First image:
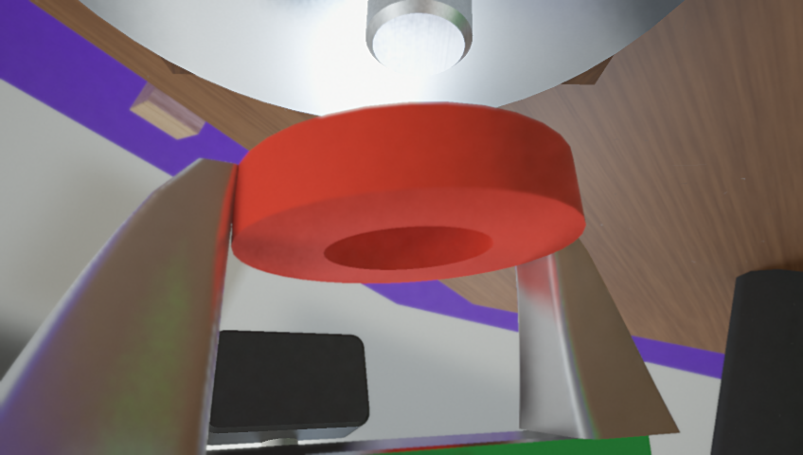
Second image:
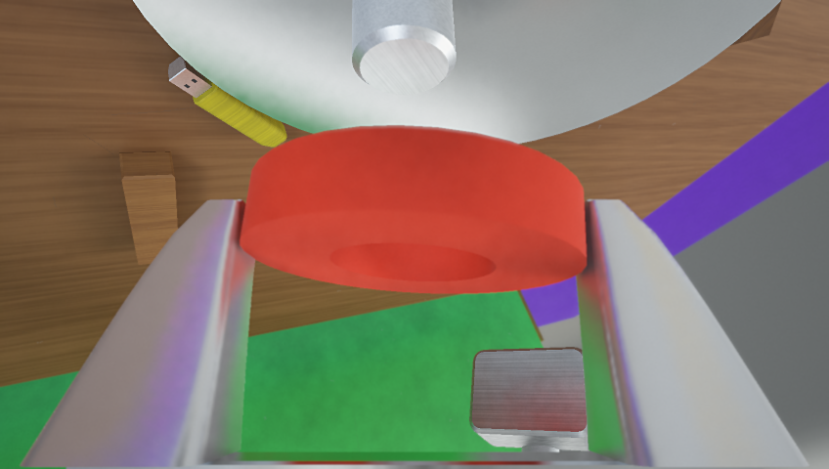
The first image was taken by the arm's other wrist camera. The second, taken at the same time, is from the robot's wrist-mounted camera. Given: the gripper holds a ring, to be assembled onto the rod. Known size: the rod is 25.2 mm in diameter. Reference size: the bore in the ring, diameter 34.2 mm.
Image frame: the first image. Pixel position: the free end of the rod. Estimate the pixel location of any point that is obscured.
(418, 47)
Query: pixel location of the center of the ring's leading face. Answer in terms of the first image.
(404, 190)
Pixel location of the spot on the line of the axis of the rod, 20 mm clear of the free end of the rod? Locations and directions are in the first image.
(416, 122)
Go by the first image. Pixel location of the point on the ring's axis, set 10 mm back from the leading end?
(407, 235)
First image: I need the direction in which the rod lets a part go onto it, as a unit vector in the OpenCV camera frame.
[0.03, -0.95, 0.32]
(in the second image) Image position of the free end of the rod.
(404, 69)
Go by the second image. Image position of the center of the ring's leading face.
(416, 204)
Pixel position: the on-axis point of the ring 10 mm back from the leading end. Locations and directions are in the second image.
(413, 249)
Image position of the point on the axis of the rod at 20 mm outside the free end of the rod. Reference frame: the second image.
(406, 143)
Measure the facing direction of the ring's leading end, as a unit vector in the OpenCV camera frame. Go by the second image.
[0.06, -0.96, 0.28]
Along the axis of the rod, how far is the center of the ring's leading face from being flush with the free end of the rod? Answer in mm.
35.8 mm
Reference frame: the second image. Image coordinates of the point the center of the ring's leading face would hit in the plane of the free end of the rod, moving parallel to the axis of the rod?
(410, 63)
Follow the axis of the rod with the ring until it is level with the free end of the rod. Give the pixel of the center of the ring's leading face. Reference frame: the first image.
(408, 50)
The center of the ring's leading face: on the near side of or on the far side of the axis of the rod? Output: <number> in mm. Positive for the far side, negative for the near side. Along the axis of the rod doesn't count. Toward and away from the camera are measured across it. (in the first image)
1.1
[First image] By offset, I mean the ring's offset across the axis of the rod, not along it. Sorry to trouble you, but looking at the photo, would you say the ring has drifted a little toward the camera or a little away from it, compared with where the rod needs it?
away
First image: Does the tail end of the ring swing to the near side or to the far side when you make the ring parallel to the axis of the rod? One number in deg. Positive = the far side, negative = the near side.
-1
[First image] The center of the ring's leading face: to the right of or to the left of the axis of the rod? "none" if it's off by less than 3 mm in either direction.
none
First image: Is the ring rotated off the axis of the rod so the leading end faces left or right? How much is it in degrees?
Left, 5°
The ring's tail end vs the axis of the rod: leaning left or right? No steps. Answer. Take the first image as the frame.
Right
